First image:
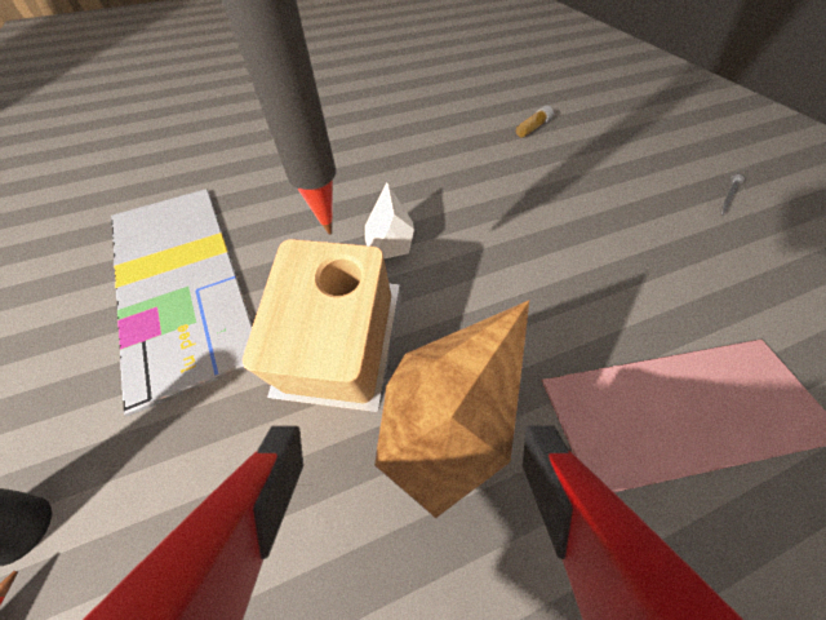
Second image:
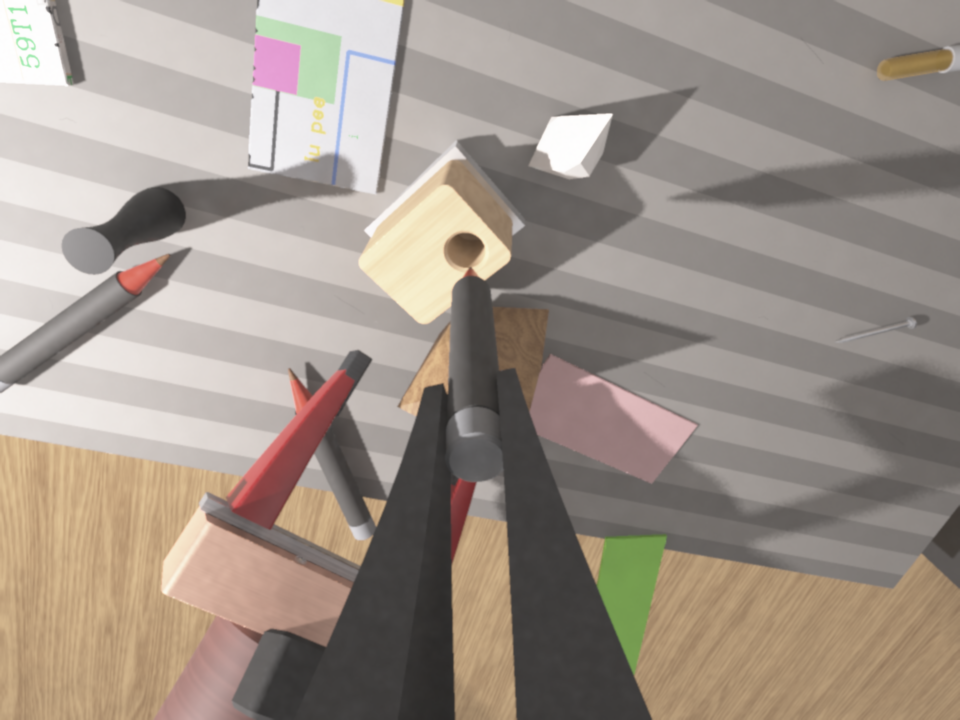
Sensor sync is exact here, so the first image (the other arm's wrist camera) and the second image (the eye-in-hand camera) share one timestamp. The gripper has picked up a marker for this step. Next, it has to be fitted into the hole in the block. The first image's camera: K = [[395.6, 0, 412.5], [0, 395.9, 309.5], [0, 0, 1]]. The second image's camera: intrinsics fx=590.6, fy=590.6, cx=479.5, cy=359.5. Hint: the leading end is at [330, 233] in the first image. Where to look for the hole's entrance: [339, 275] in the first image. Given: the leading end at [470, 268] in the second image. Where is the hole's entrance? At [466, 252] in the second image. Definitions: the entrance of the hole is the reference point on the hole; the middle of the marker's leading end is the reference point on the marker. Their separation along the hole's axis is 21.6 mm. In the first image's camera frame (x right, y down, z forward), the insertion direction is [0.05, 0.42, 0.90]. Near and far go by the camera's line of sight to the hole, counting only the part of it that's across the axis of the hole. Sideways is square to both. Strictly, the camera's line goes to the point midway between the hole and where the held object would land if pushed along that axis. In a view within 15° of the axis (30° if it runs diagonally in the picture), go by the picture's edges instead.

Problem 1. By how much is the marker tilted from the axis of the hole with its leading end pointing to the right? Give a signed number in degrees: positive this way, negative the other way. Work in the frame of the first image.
-4

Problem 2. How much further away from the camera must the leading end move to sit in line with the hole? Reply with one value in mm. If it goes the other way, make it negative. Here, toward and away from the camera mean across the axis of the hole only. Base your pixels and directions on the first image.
-3.7

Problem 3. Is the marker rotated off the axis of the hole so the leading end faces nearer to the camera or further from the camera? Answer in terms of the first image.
Nearer

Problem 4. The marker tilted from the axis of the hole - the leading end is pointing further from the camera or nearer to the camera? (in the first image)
Nearer

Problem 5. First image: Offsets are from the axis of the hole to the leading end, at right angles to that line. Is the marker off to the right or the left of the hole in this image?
The right

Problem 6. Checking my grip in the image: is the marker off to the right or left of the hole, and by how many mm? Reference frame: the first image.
Right, 2.7 mm

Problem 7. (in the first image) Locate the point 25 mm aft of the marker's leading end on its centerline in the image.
[312, 174]

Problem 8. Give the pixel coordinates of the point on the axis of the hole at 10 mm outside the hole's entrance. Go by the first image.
[333, 261]

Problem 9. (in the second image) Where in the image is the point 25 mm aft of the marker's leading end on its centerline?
[471, 293]

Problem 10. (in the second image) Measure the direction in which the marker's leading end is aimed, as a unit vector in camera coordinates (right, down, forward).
[-0.03, -0.50, 0.87]

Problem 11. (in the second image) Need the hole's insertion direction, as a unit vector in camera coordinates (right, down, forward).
[0.07, -0.57, 0.82]

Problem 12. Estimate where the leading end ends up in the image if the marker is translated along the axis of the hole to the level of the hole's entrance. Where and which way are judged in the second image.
[474, 246]

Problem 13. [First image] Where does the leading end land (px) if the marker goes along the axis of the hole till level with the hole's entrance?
[343, 265]

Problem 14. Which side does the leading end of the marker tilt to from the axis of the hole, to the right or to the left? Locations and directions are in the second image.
Left

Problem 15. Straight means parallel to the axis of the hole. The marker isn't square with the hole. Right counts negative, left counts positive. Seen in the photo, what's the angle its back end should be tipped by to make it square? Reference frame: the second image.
4°
